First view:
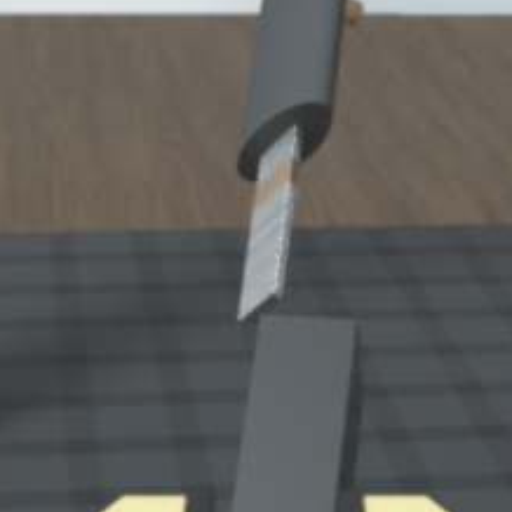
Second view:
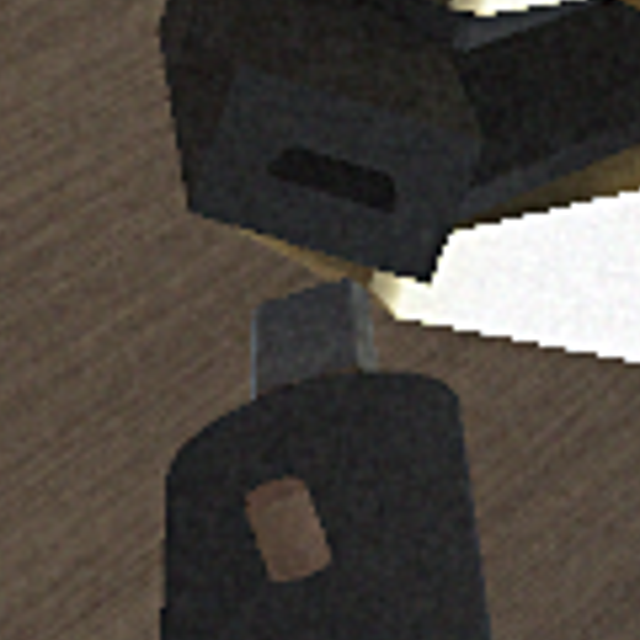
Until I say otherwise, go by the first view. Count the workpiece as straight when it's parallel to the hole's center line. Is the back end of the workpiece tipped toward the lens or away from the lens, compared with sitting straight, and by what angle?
Away from the lens, 4°
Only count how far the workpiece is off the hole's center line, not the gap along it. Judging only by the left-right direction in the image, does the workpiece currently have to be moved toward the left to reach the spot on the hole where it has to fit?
No
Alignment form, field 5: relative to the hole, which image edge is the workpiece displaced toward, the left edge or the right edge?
Left edge
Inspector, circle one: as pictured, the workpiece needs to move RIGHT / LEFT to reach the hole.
Right
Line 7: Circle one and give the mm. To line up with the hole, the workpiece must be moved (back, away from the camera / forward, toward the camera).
Forward, toward the camera, 0.9 mm
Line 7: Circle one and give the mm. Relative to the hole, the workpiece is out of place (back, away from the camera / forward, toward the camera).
Back, away from the camera, 0.9 mm
